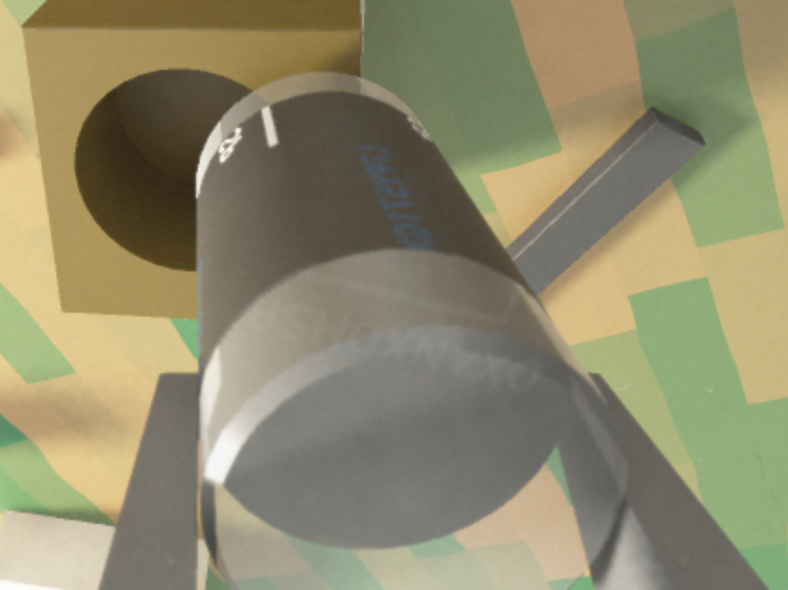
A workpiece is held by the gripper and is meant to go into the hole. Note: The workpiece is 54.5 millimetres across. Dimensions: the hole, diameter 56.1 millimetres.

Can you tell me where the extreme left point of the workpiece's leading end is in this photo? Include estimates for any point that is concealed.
(206, 167)

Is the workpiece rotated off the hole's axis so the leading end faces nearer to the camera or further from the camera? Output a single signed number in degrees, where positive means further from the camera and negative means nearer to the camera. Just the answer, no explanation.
6

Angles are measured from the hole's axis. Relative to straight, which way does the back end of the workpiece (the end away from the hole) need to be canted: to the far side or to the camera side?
Far side

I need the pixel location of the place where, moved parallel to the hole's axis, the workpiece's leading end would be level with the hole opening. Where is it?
(315, 169)

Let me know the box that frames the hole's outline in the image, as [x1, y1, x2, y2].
[74, 69, 302, 271]

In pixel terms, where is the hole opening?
(187, 176)

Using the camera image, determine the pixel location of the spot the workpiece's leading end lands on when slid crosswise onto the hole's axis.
(183, 188)

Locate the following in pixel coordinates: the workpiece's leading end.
(314, 182)

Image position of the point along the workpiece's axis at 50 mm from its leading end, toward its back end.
(351, 303)

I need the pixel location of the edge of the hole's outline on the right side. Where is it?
(301, 197)

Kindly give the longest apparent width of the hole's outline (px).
231 px

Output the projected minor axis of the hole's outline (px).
198 px

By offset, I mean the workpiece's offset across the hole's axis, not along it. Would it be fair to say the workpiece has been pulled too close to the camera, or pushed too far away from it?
pulled

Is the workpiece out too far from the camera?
No

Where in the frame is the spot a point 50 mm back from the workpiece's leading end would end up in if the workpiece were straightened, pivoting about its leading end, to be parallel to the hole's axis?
(307, 319)

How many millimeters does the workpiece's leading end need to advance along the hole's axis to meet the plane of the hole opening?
5.8 mm
